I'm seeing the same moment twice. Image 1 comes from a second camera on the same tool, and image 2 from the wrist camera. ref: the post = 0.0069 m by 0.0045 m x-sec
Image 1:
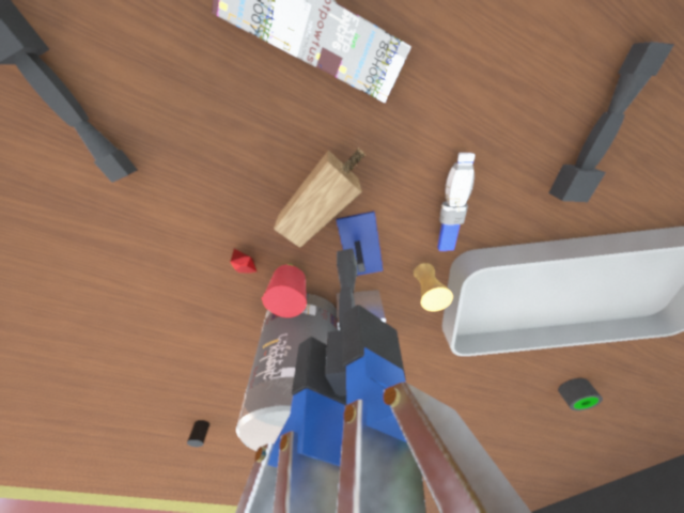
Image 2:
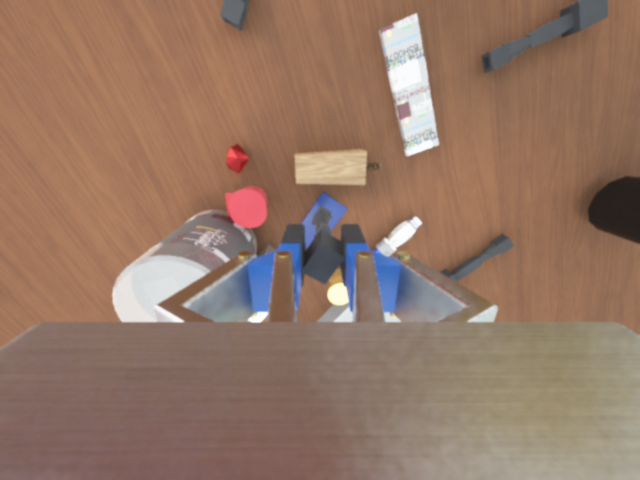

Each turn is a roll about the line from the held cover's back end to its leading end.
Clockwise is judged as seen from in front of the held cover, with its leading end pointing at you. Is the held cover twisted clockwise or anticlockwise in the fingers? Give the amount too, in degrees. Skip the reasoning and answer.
anticlockwise, 31.9 deg
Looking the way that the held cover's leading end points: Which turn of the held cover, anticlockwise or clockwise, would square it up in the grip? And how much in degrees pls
anticlockwise, 31.9 deg
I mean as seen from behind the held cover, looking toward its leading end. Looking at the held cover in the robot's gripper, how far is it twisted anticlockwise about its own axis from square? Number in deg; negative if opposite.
-31.9
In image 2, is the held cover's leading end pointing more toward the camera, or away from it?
away
